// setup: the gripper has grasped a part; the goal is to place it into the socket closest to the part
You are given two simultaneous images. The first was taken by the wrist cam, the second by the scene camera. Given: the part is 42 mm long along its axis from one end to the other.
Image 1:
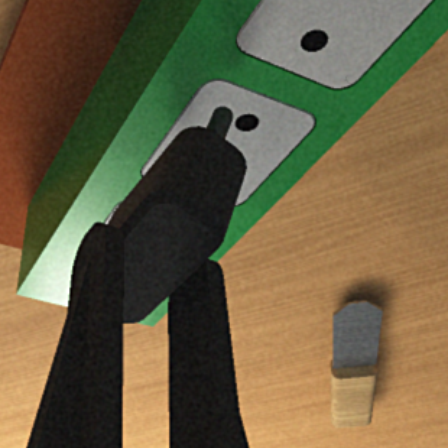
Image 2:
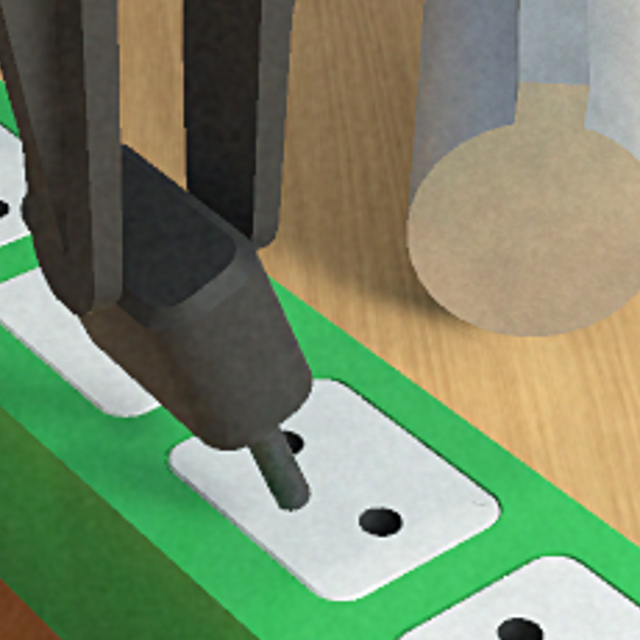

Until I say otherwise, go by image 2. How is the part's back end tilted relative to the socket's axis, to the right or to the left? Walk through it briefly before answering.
Leading end at [250, 459]
30 mm back along its center line: [166, 295]
If it were straight, that would be at [255, 255]
The difference has a component of 86.3 px to the left
At about 8.88 px/mm, that's 86.3 / 8.88 = 9.7 mm
Its back end leans asin(9.7 / 30) = 19° that way, so its leading end points to the right
=> Left

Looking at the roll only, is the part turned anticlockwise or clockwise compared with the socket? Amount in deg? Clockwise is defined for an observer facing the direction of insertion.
Clockwise, 4°

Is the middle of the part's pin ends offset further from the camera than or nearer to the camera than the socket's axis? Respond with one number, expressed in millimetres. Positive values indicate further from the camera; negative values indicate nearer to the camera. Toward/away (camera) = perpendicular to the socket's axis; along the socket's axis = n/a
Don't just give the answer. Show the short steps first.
Image 2: leading end at [250, 459], socket at [330, 481]
Image 1: leading end at [198, 143], socket at [224, 149]
Let g be the gap along the axis, d the offset away from image 2's camera, and s the offset to the right in image 2
s ≈ -10.0 mm
In image 2 it looks 2.2 mm out along the axis: 0.76 g + 0.65 d + 0.02 s = 2.2
In image 1 it looks -5.6 mm across the axis (right is positive): 0.97 d + 0.25 s = -5.6
Solving: g = 5.9 mm, d = -3.2 mm
=> -3.2

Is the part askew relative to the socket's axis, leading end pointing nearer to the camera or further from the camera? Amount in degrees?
Further, 10°
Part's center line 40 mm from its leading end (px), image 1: [145, 261]
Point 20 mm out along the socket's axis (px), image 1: [231, 217]
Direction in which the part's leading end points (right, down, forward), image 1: [0.29, -0.59, 0.75]
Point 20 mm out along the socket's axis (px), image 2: [338, 354]
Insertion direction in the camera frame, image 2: [0.01, 0.73, 0.69]
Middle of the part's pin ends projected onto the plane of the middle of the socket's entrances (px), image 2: [250, 495]
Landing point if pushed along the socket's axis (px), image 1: [197, 124]

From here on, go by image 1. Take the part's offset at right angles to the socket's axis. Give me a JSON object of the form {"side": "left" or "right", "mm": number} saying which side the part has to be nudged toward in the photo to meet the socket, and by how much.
{"side": "right", "mm": 5.8}

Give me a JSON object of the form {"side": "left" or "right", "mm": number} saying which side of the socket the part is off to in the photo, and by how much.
{"side": "left", "mm": 5.8}
